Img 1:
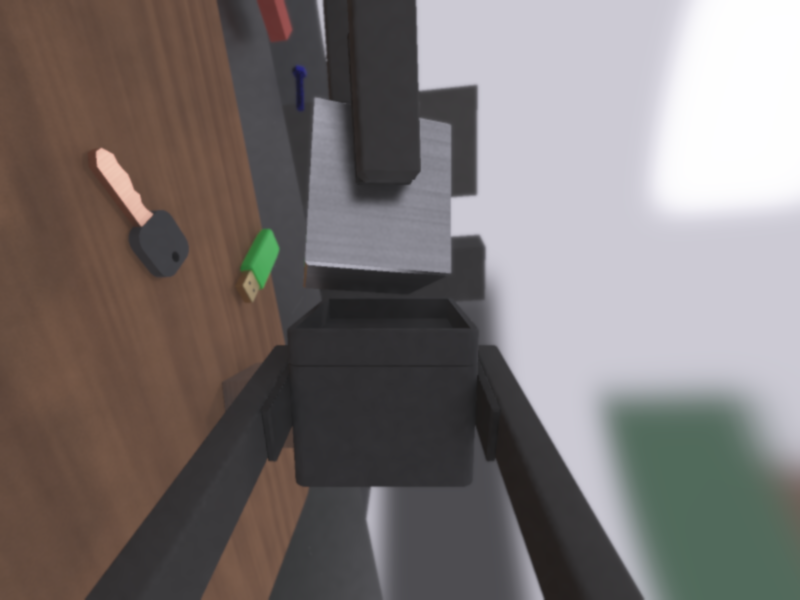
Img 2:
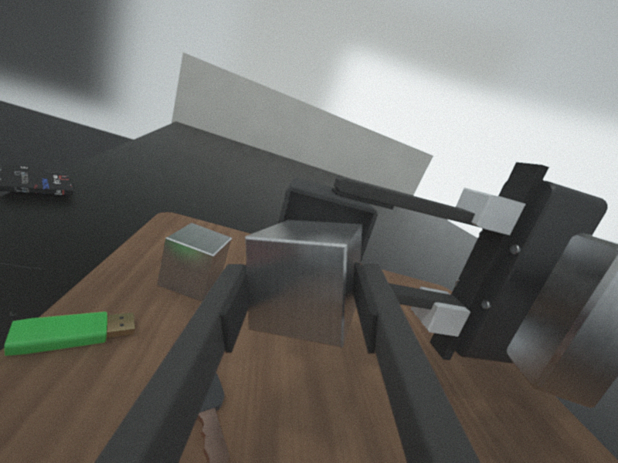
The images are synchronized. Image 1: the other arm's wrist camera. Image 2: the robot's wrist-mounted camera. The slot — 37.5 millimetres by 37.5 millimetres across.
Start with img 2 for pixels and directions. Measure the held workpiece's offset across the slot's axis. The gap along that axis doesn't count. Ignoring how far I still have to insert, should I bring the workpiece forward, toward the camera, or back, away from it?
I should bring it forward.
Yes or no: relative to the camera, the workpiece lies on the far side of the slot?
Yes
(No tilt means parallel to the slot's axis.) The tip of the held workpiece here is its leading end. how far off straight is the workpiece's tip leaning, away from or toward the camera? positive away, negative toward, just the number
+8°
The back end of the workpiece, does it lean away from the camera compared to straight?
No
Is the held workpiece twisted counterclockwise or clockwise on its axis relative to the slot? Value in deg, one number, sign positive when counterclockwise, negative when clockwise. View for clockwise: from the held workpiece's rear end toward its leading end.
16
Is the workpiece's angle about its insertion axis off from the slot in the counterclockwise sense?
Yes.
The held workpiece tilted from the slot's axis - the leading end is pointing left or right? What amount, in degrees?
right, 16°
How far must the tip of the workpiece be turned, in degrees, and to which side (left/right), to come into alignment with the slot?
16 degrees, left
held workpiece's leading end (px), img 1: (368, 282)
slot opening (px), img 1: (386, 310)
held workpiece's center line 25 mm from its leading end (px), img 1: (371, 189)
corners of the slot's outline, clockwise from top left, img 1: (294, 328), (329, 298), (447, 298), (470, 328)
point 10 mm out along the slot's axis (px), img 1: (385, 272)
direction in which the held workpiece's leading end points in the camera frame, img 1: [-0.02, 0.99, -0.14]
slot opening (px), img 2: (320, 241)
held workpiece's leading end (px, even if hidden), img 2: (323, 258)
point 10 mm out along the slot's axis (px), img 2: (321, 249)
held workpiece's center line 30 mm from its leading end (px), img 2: (300, 283)
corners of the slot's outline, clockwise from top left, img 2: (290, 190), (374, 213), (348, 287), (271, 268)
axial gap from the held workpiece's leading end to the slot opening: 7.6 mm
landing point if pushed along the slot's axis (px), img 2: (322, 251)
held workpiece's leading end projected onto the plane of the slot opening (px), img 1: (368, 312)
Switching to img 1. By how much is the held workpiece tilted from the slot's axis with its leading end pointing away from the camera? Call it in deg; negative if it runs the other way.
-18
